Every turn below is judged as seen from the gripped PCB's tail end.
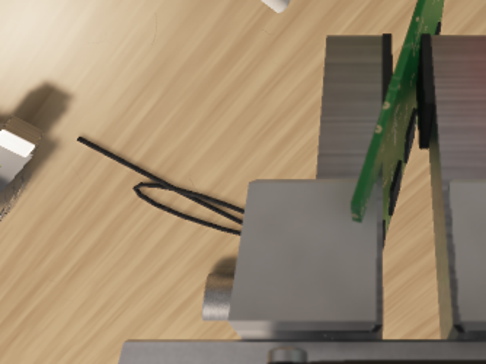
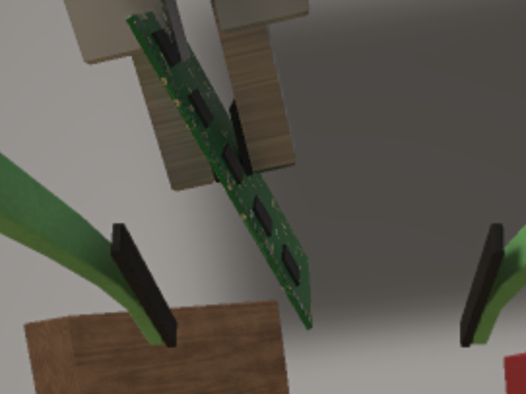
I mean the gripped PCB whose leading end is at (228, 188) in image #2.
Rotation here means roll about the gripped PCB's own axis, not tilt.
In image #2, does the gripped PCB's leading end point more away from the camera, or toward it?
Toward
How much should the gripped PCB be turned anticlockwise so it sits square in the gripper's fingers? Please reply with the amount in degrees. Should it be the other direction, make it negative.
+16
